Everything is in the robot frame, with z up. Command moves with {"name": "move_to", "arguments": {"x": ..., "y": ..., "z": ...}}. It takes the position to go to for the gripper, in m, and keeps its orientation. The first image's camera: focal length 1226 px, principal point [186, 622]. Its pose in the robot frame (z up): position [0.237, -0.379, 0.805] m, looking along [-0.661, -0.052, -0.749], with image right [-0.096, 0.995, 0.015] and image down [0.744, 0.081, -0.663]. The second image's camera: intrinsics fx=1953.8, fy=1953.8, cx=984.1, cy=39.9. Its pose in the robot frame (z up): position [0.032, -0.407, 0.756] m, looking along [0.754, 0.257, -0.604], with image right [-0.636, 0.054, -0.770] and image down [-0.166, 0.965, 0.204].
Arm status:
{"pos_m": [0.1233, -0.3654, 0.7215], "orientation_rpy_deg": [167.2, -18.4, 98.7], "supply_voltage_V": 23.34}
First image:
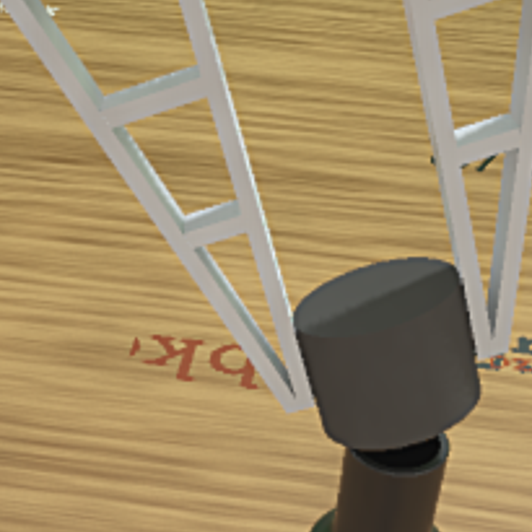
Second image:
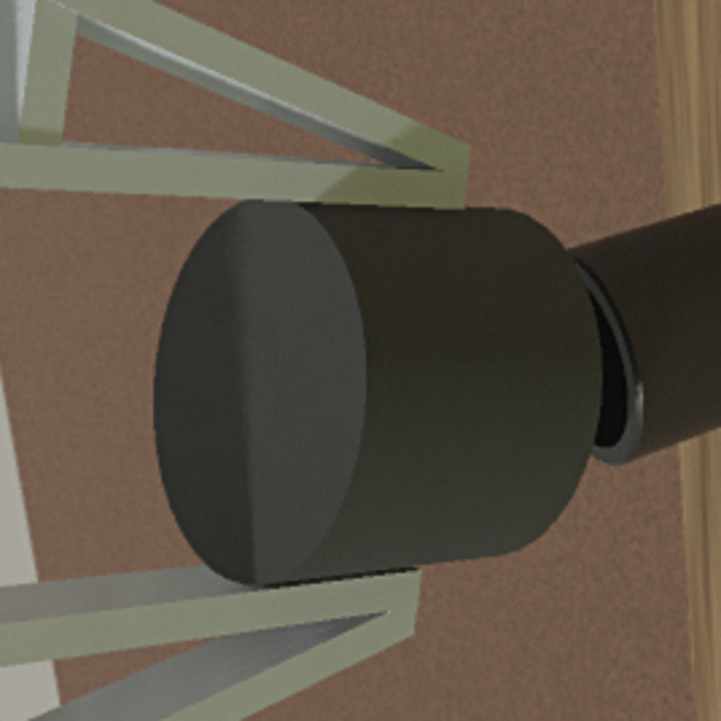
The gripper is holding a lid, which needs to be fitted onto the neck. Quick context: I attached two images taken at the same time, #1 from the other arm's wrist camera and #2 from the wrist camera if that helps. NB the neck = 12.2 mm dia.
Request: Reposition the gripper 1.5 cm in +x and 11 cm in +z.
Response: {"name": "move_to", "arguments": {"x": 0.1383, "y": -0.3654, "z": 0.8315}}
